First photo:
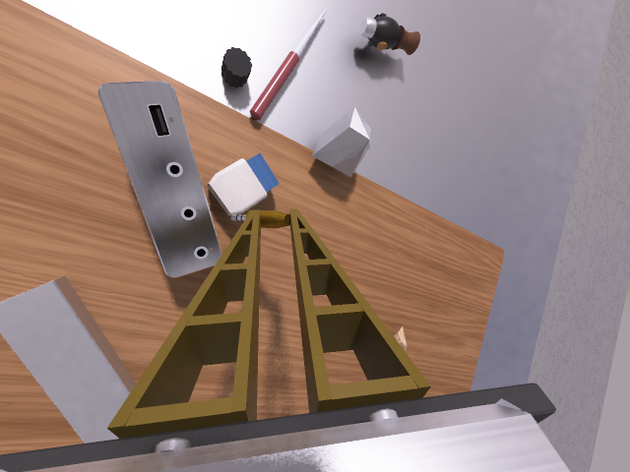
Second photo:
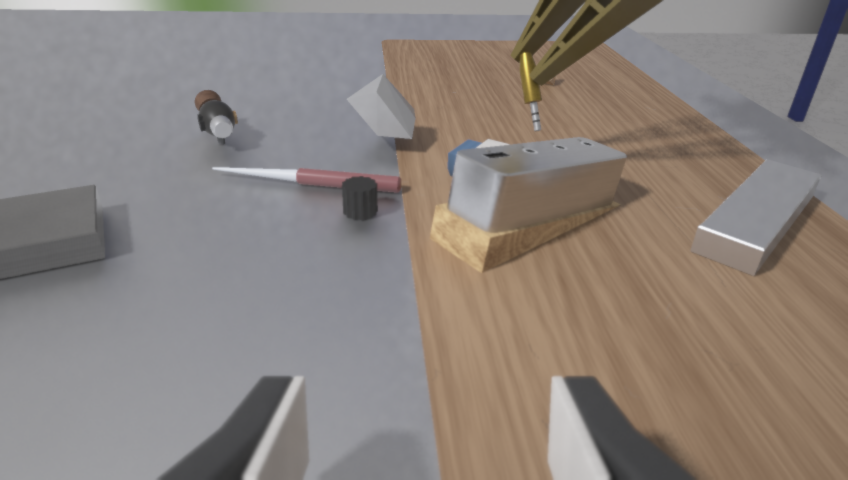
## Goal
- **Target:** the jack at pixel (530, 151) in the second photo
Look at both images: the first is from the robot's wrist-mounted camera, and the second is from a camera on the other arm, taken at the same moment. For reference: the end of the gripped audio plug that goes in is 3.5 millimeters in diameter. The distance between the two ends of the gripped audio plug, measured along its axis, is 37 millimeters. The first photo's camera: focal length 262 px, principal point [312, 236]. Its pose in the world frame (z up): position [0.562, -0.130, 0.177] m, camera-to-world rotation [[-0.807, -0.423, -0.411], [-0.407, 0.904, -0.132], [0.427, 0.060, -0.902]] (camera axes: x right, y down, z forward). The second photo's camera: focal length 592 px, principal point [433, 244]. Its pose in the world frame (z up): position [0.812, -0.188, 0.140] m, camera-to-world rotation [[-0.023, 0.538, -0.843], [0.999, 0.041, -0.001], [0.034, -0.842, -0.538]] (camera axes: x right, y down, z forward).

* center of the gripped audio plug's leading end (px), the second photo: [537, 131]
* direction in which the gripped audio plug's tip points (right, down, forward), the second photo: [0.17, 0.98, 0.05]
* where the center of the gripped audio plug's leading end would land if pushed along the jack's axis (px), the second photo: [537, 132]
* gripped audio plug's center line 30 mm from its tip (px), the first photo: [276, 219]
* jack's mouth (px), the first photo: [174, 169]
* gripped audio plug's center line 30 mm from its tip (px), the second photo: [527, 68]
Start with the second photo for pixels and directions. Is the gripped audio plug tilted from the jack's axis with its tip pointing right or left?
right
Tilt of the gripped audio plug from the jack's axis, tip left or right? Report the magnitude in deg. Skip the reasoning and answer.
right, 22.8 degrees
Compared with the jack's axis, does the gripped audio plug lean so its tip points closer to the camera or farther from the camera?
closer
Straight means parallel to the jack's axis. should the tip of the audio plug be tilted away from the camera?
yes
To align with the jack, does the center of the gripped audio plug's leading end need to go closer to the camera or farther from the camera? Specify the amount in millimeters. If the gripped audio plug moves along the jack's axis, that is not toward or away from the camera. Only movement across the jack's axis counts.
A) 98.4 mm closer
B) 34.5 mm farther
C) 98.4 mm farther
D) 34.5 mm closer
D
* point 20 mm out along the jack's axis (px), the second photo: [541, 104]
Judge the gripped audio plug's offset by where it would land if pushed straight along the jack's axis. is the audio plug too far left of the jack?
no
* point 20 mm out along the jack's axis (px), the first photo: [175, 169]
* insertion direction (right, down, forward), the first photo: [-0.46, -0.22, 0.86]
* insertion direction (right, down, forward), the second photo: [-0.16, 0.88, 0.44]
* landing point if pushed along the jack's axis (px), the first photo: [232, 217]
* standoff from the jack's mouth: 0.8 mm
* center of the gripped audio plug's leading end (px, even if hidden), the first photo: [233, 217]
